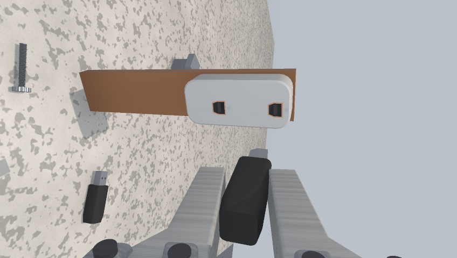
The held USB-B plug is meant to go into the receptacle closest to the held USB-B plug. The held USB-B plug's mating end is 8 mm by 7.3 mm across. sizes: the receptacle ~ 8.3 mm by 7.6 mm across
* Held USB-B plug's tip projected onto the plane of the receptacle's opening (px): [274, 111]
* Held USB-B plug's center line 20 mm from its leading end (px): [251, 182]
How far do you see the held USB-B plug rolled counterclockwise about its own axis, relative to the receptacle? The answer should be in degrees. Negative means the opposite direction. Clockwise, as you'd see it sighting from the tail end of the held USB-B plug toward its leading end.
-2
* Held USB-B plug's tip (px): [259, 156]
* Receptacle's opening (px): [275, 110]
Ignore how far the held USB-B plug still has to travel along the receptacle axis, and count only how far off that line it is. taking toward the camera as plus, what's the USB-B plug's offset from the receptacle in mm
-1.2 mm
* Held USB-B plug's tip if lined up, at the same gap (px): [260, 154]
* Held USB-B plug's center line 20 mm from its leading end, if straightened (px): [249, 184]
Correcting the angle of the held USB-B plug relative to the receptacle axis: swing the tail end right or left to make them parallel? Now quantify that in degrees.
1° left
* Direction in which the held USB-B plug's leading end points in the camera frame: [0.26, -0.36, 0.90]
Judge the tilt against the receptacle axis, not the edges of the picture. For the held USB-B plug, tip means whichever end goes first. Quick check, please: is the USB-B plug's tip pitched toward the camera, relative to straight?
No
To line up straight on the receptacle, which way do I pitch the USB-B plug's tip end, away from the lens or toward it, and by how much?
Toward the lens, 3°
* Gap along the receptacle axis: 53.5 mm
